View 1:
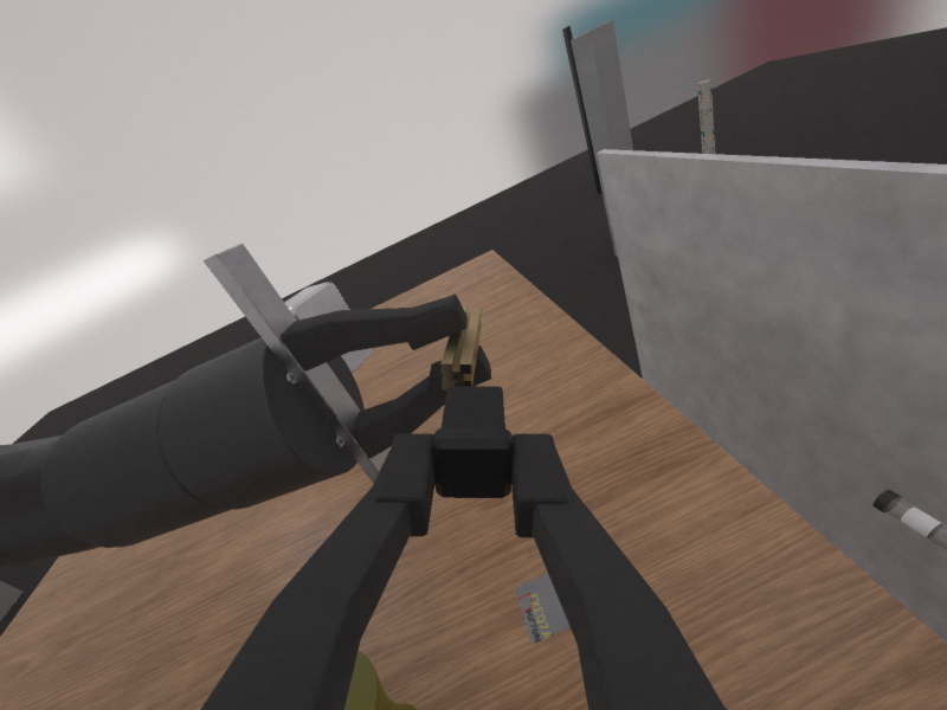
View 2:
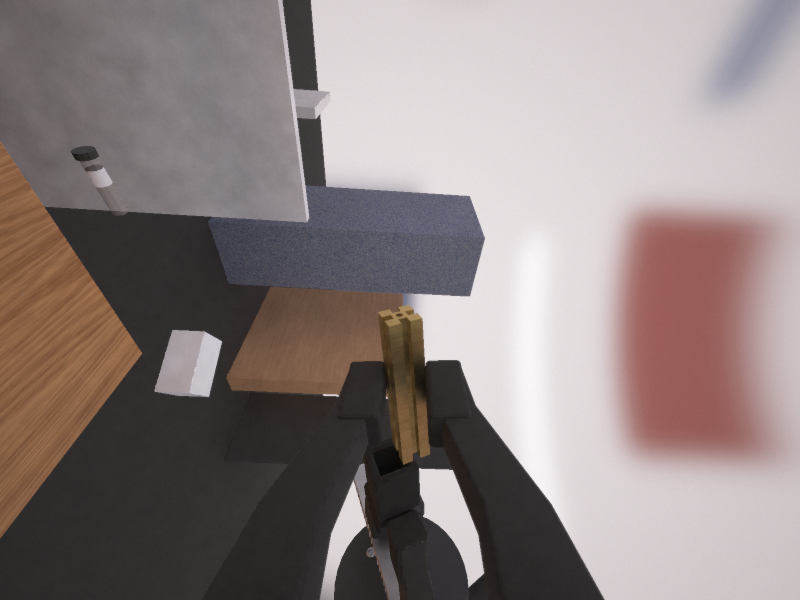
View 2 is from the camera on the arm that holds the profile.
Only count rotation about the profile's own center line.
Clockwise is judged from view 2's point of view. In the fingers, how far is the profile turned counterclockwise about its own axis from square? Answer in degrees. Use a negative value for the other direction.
23
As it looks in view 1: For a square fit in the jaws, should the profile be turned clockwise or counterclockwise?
Counterclockwise
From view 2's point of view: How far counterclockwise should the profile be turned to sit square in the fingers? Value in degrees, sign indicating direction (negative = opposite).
-23
